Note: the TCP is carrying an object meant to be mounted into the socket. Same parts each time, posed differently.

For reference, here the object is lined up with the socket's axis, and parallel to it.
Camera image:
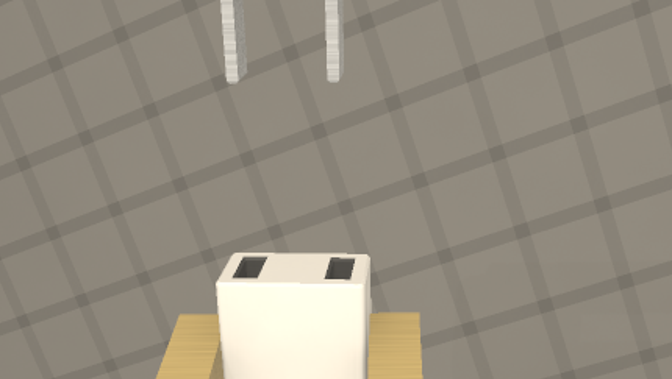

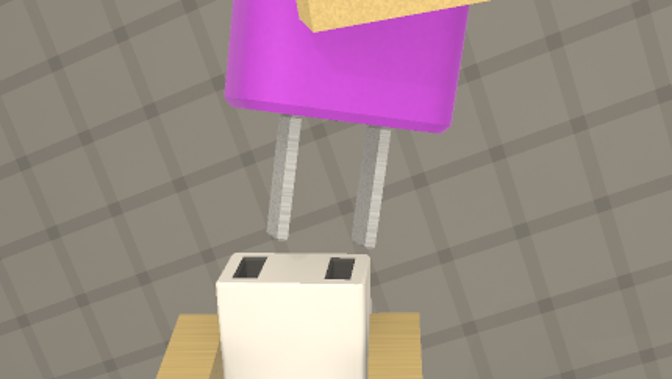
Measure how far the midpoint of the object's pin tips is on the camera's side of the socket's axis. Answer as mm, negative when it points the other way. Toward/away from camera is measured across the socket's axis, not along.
-2.7

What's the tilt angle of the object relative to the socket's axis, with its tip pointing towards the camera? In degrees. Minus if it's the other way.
12

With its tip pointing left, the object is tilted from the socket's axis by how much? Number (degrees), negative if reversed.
9

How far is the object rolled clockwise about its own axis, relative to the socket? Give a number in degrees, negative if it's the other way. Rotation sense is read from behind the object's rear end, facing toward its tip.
-22

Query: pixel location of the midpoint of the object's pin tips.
(320, 242)

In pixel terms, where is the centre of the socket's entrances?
(295, 267)

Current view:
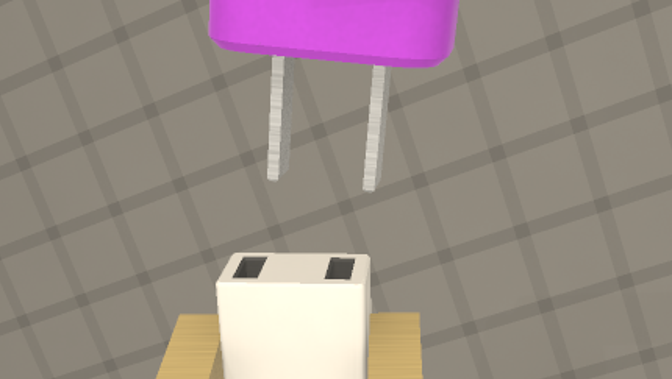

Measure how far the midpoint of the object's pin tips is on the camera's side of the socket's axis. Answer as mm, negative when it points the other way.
0.7

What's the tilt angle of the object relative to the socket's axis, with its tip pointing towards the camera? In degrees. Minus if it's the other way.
1

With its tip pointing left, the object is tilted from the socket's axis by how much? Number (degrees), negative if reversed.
6

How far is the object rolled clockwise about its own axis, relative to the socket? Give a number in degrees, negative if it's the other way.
4

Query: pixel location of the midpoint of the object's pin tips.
(324, 181)

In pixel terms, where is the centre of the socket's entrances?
(295, 267)

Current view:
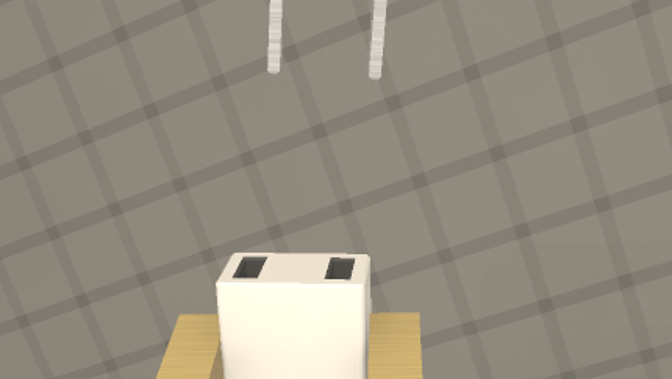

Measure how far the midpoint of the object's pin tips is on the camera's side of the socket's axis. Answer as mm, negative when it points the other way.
-1.0

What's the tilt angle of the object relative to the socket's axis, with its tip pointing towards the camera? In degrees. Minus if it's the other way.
5

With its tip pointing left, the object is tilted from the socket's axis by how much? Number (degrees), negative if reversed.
5

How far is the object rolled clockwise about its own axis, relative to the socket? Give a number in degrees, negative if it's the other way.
-6

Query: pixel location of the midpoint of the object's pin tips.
(324, 74)

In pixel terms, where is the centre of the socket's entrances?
(295, 267)

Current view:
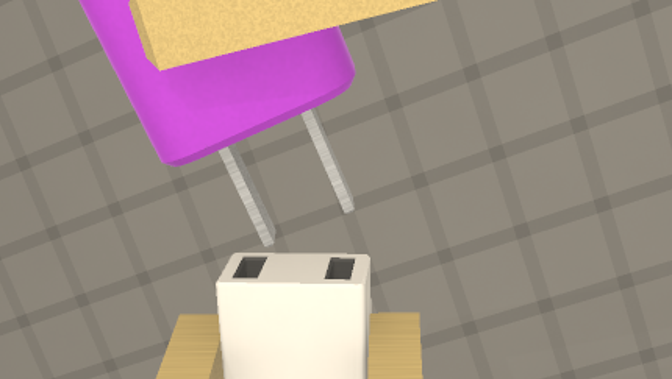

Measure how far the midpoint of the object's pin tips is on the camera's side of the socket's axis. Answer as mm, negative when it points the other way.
-10.6

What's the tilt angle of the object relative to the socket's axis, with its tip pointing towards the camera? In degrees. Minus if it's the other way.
2

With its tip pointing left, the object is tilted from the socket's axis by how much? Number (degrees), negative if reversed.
-22

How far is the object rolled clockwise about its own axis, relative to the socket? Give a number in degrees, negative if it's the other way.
-7

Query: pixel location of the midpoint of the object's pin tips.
(310, 224)

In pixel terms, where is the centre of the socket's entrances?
(295, 267)

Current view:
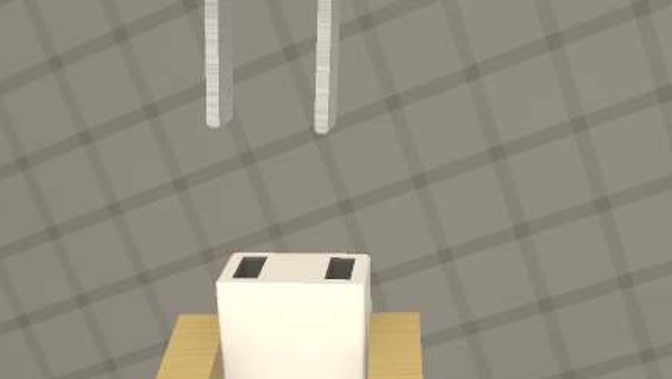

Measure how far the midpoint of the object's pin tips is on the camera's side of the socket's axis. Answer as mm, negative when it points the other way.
11.8

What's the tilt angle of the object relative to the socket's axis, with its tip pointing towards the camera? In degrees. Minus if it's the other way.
4

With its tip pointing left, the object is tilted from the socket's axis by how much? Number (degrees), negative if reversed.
4

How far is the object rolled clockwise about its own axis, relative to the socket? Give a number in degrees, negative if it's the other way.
3

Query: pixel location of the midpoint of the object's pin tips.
(272, 127)

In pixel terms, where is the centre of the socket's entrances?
(295, 267)

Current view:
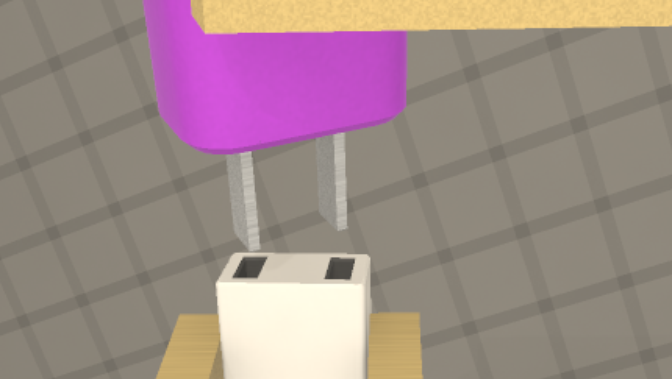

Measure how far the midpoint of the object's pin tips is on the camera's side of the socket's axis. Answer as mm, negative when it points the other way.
0.0

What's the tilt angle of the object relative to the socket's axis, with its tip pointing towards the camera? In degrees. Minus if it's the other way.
-8

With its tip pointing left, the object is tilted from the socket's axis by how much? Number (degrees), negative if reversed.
-1

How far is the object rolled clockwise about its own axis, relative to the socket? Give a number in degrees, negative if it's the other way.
-29

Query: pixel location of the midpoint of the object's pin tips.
(290, 232)

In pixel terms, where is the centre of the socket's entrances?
(295, 267)

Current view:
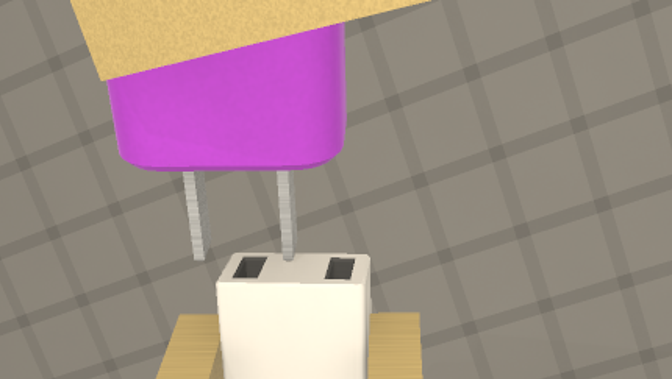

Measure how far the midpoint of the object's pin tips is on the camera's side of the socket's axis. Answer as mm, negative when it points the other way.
-6.0

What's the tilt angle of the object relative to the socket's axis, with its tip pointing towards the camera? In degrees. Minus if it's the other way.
-9

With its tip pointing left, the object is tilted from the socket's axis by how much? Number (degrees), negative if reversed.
-1

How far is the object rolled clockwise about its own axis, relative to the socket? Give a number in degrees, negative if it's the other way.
-2

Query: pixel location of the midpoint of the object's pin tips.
(246, 251)

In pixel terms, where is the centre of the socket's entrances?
(295, 267)
